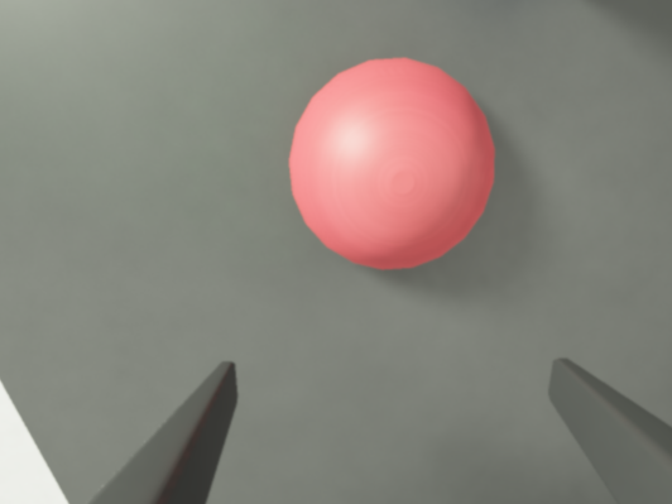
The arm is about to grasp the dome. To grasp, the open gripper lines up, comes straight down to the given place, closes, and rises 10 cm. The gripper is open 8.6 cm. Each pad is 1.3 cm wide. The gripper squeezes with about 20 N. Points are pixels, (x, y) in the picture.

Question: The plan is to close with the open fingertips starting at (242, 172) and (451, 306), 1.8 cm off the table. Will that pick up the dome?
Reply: No
